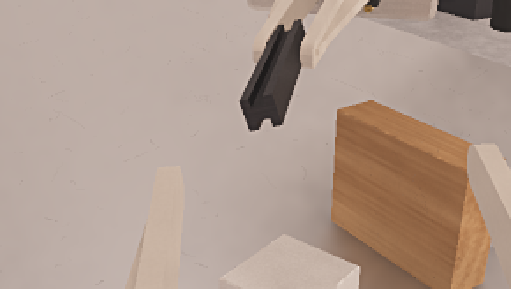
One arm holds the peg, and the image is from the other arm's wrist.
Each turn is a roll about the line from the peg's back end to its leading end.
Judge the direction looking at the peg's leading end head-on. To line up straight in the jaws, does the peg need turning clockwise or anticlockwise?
clockwise
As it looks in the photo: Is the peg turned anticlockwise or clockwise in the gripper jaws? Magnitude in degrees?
17° anticlockwise
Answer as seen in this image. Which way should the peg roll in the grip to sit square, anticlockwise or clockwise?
clockwise
